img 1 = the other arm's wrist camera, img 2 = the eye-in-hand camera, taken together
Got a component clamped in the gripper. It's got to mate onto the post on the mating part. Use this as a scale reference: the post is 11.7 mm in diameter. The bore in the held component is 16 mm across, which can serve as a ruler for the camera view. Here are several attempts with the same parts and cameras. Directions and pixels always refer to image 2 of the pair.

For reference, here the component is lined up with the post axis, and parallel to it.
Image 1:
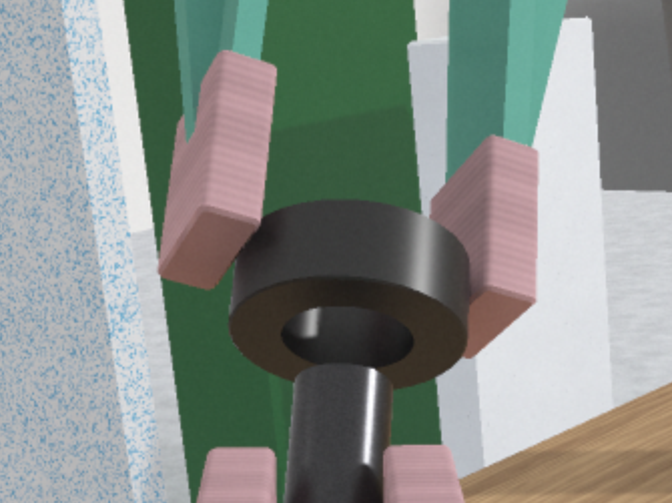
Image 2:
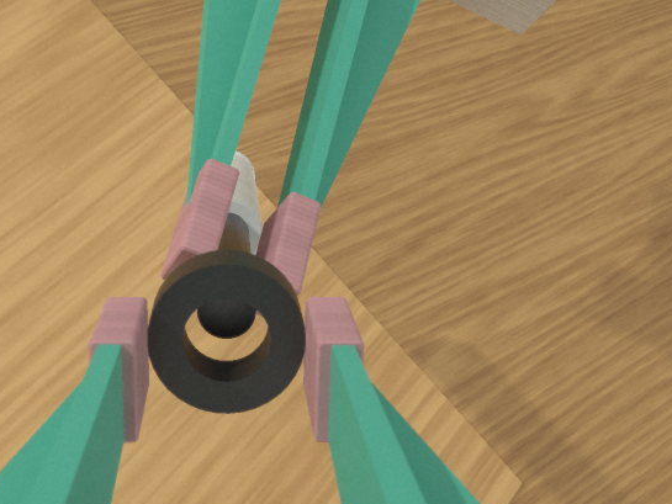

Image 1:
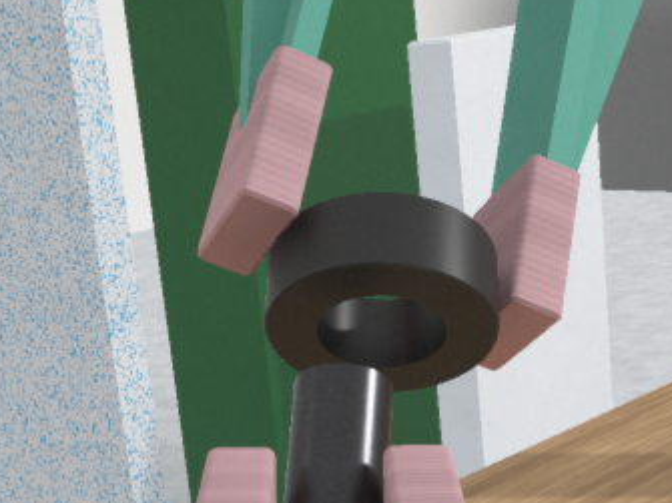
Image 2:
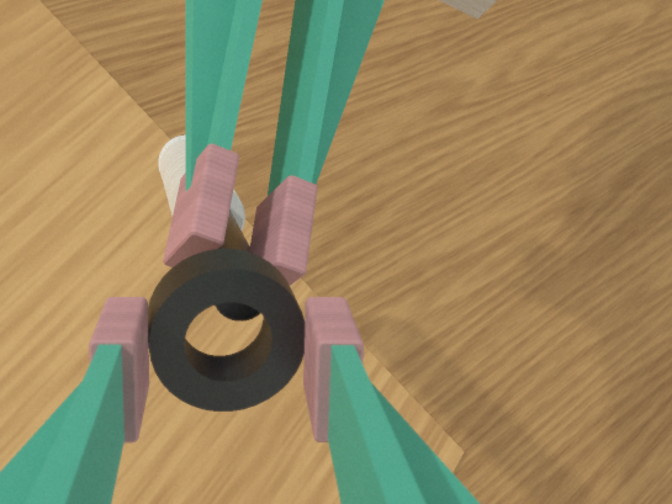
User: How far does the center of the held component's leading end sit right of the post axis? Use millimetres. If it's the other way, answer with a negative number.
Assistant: -5.3
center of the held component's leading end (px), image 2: [221, 318]
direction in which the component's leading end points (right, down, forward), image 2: [-0.13, -0.38, 0.92]

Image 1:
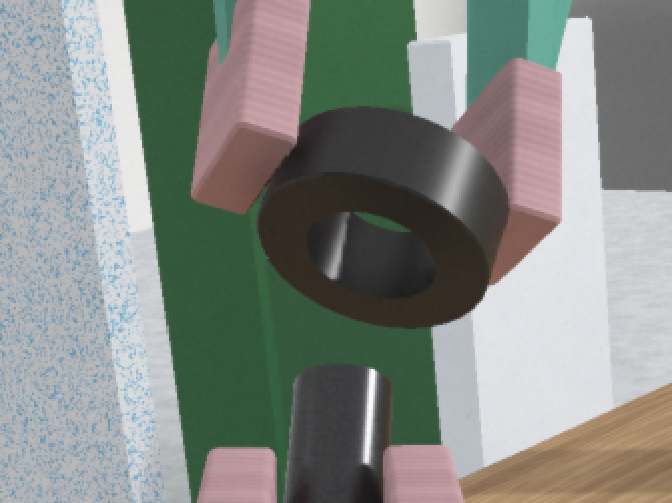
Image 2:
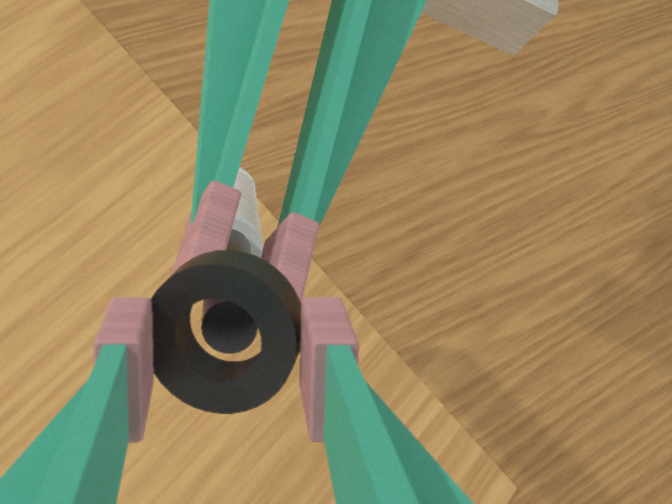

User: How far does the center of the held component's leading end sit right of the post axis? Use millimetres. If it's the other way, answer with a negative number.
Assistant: 0.3

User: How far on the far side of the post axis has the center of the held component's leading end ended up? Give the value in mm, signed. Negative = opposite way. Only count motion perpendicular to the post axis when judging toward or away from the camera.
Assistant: -6.2
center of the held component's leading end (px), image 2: [230, 322]
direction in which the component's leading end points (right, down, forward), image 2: [0.21, -0.27, 0.94]

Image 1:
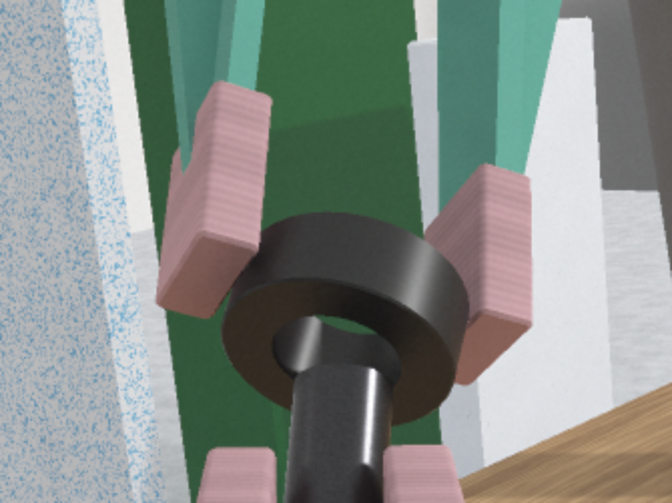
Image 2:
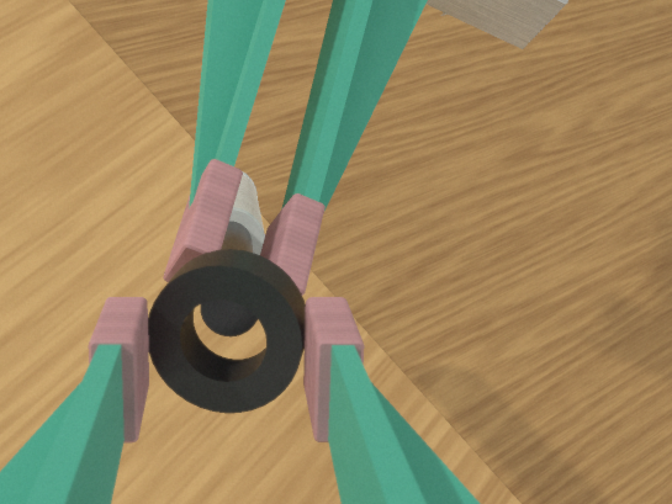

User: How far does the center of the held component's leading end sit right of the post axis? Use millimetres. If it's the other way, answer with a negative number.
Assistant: 0.7

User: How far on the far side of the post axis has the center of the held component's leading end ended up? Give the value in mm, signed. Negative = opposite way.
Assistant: 1.4
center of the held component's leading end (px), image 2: [234, 320]
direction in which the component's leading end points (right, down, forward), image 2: [0.18, -0.31, 0.93]

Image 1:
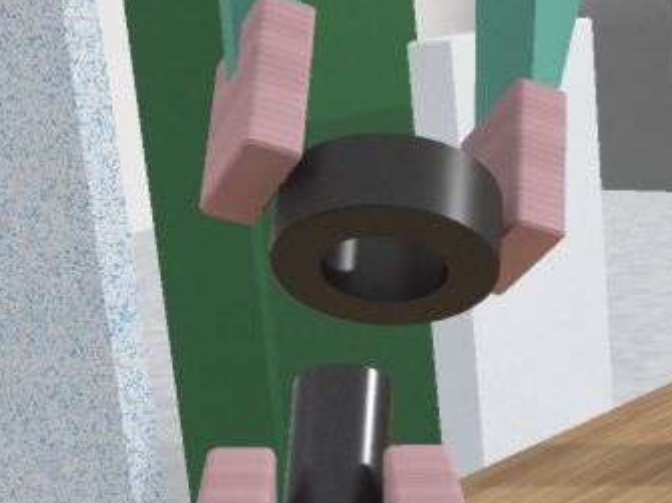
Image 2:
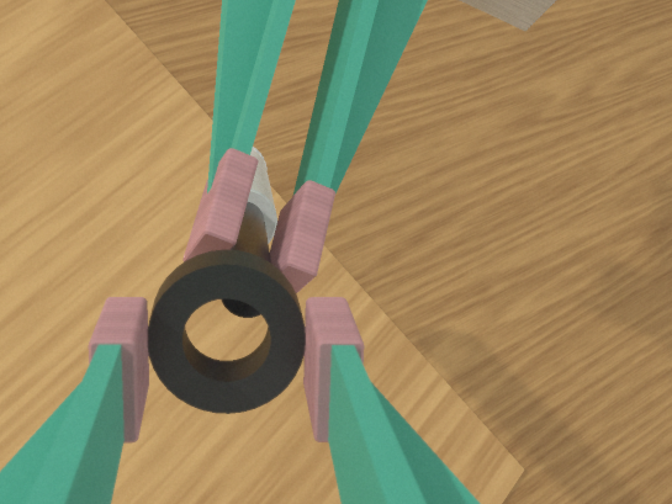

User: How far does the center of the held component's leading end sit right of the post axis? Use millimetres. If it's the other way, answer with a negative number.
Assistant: -4.4

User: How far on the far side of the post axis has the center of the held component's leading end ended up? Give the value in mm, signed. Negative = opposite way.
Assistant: 0.4
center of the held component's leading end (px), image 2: [226, 321]
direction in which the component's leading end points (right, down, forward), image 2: [-0.01, -0.28, 0.96]

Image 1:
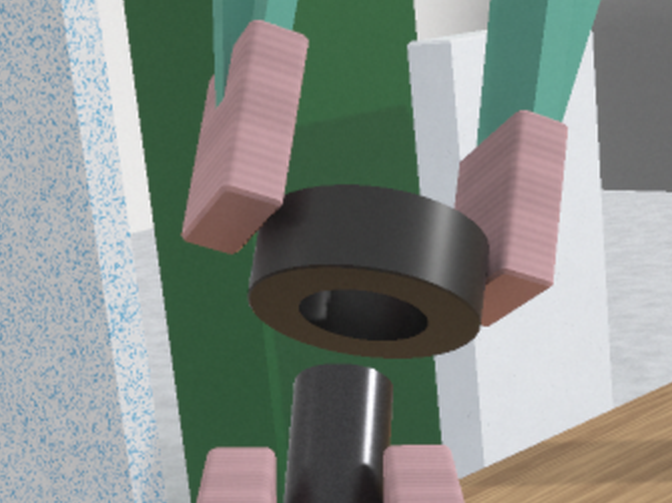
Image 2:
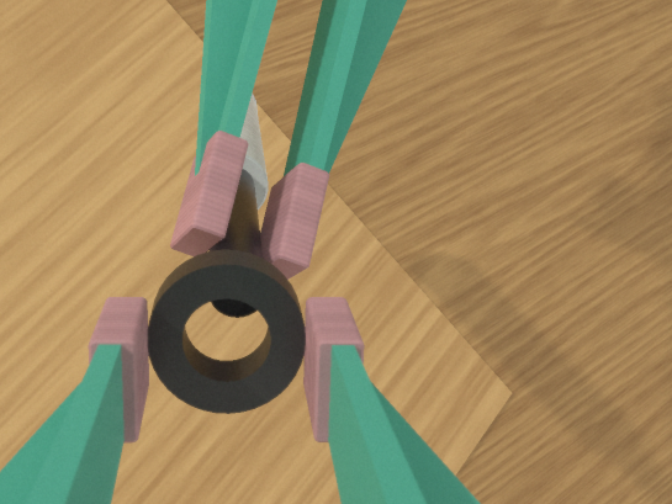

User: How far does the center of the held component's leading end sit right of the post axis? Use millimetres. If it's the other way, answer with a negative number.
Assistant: -2.4

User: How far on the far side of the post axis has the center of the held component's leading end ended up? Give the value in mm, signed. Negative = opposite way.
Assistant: 1.1
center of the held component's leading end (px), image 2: [226, 321]
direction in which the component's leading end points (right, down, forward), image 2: [-0.01, -0.28, 0.96]
